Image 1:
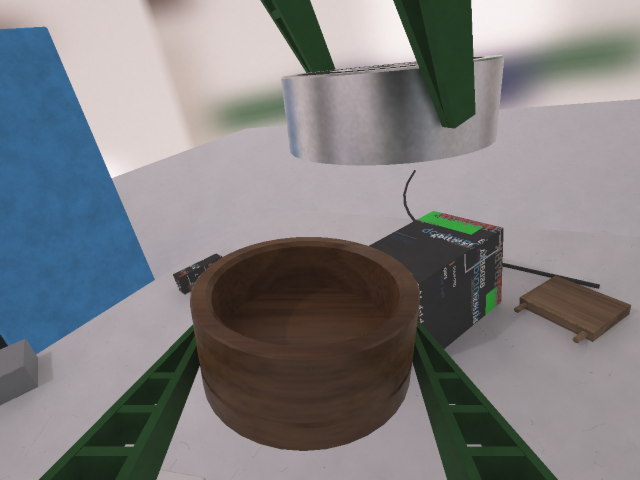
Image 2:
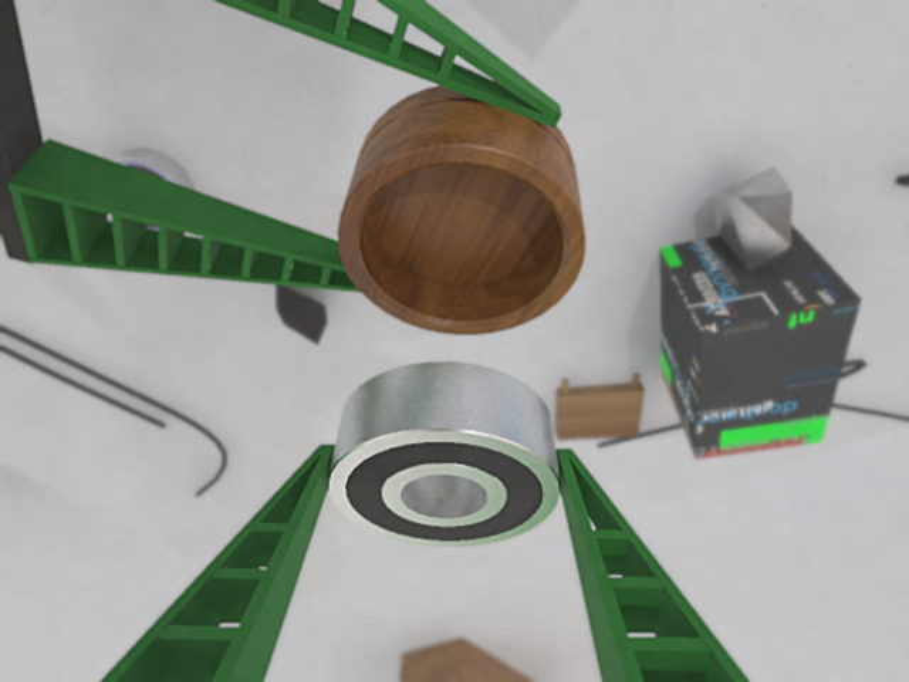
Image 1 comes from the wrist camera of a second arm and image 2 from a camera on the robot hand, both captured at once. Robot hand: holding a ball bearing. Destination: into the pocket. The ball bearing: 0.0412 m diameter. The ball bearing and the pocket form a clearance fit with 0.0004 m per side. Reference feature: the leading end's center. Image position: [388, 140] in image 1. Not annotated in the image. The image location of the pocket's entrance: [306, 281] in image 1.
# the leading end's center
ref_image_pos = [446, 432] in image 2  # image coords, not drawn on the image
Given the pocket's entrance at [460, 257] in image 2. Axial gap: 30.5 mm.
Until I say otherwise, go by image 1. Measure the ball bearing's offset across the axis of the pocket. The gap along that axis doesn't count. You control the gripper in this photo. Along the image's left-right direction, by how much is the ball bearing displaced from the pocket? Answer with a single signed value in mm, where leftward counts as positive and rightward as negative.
-17 mm
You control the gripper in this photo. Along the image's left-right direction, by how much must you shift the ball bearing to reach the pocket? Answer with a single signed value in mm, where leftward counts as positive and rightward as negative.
+17 mm
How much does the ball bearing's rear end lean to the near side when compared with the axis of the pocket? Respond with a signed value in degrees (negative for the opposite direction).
+1
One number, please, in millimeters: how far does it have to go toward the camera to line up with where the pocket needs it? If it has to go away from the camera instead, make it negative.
+7 mm
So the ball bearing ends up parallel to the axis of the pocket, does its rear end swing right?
Yes
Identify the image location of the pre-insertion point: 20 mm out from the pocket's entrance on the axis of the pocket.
[304, 197]
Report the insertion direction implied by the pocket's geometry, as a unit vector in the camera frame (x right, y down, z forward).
[0.00, 0.91, 0.41]
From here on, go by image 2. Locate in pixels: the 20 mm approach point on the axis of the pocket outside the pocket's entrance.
[455, 330]
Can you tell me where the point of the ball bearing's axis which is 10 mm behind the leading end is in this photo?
[444, 477]
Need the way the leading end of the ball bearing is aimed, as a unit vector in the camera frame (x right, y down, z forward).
[0.02, -0.71, 0.70]
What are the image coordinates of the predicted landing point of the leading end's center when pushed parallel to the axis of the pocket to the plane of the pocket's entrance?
[455, 316]
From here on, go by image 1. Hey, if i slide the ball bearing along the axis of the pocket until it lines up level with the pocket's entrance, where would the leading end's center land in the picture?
[378, 268]
